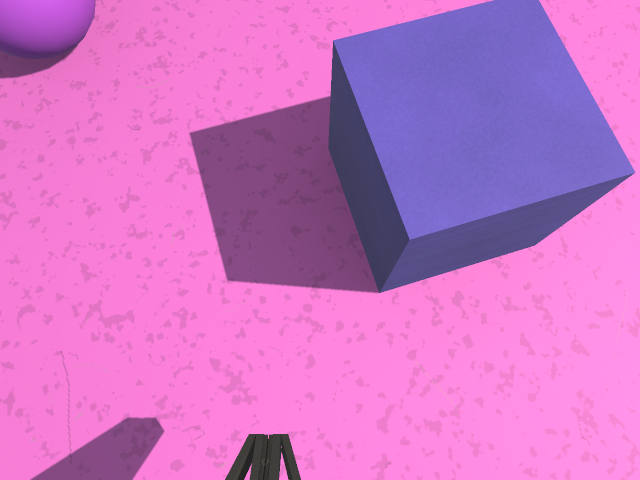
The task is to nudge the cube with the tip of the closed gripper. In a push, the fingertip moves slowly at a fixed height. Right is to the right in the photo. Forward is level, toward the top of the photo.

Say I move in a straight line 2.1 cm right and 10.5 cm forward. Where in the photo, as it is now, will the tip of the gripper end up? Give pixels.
[355, 35]

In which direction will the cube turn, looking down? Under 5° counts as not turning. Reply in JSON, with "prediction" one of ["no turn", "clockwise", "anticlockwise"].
{"prediction": "clockwise"}

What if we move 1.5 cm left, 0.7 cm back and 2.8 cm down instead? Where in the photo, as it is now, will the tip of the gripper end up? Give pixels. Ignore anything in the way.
[221, 465]

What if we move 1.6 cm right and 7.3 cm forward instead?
[341, 137]

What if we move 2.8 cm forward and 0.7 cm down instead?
[275, 316]

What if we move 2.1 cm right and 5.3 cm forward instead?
[363, 207]

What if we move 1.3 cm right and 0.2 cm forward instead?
[331, 433]

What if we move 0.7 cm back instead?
[267, 477]

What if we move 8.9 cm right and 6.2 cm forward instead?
[634, 177]
